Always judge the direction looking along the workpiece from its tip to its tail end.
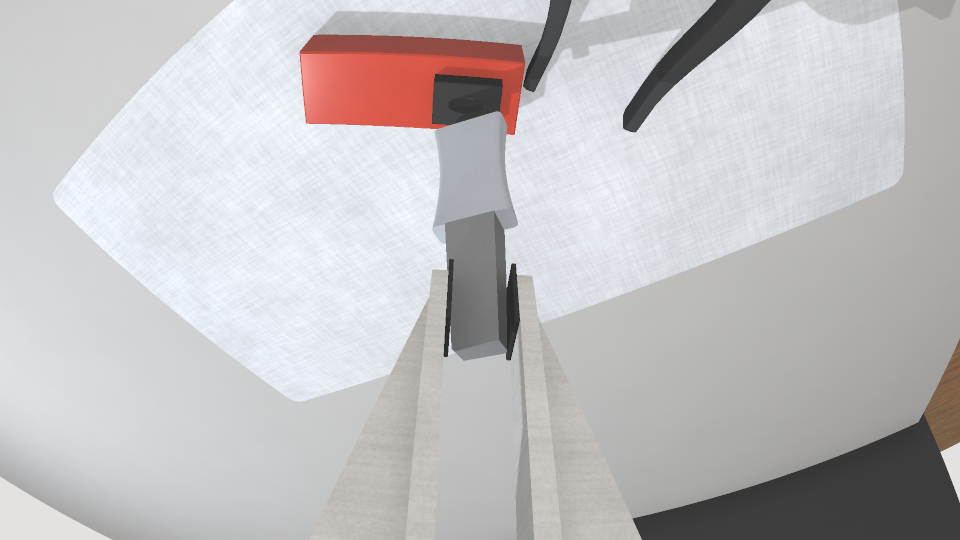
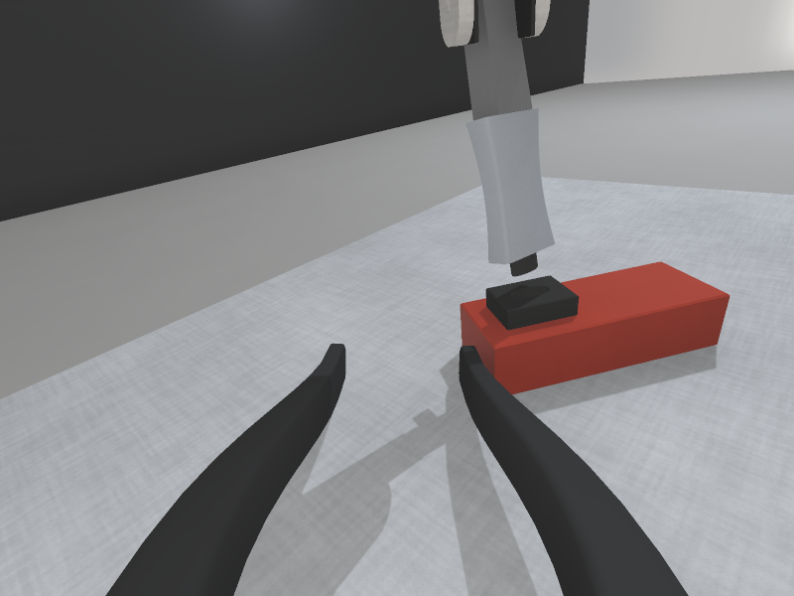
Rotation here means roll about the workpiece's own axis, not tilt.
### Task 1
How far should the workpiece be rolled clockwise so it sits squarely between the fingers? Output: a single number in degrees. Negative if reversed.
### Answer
-25

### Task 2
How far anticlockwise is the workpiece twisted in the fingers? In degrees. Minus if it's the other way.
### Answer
-25

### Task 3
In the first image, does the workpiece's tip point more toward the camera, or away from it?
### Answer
Away
